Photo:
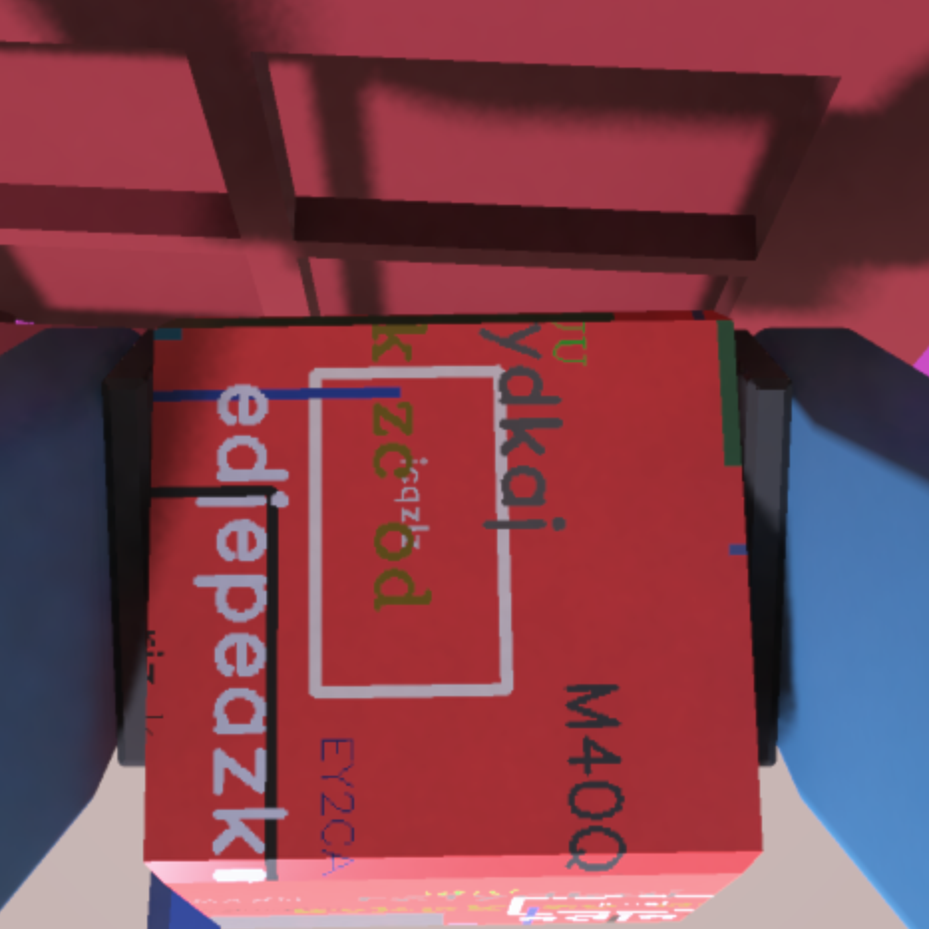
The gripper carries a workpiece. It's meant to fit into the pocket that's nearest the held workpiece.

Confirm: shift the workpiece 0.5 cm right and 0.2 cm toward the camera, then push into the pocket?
Not yet. Tilt the workpiece's tail end 4° left and 5° away from the camera, pivoting on its leading end. Then make that move, and slide it straight in.

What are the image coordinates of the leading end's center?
(443, 401)

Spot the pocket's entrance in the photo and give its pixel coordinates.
(533, 169)

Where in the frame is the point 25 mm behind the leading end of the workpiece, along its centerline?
(451, 824)

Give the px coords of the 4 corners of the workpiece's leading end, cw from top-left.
(175, 318), (712, 309), (658, 467), (228, 474)

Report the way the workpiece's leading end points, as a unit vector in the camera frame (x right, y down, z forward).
[-0.02, -0.97, 0.26]

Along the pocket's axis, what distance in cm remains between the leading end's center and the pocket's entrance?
1.4 cm

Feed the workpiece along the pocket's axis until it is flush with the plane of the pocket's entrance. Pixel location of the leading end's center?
(454, 177)
